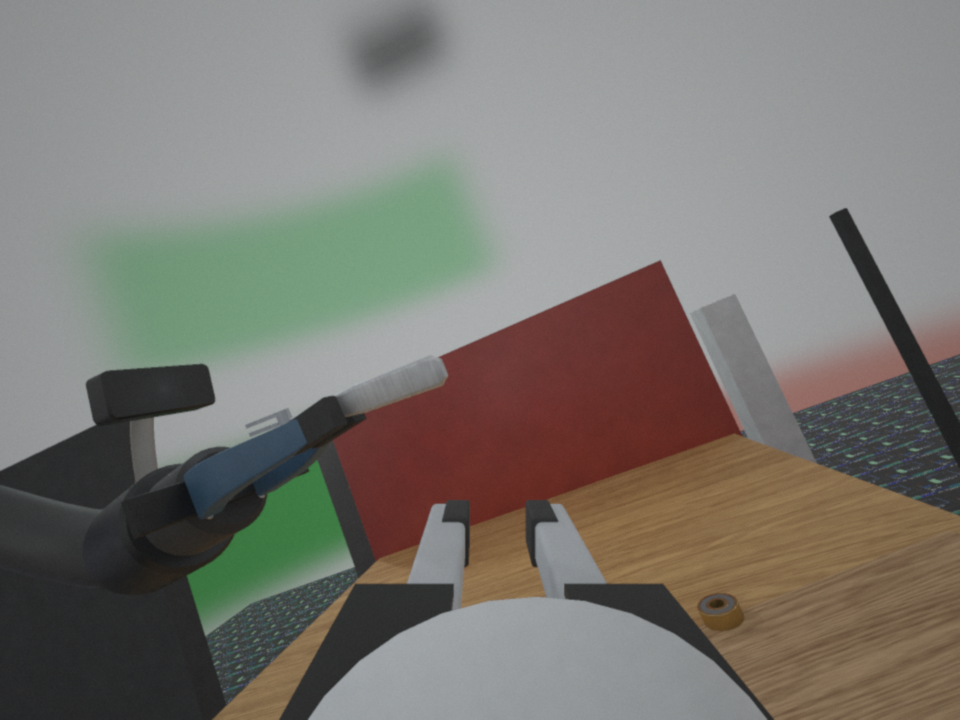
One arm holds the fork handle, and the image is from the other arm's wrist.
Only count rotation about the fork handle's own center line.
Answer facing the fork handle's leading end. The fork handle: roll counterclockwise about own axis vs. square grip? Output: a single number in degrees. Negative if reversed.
+9
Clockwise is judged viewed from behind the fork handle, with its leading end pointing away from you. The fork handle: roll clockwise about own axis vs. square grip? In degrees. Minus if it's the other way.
+9
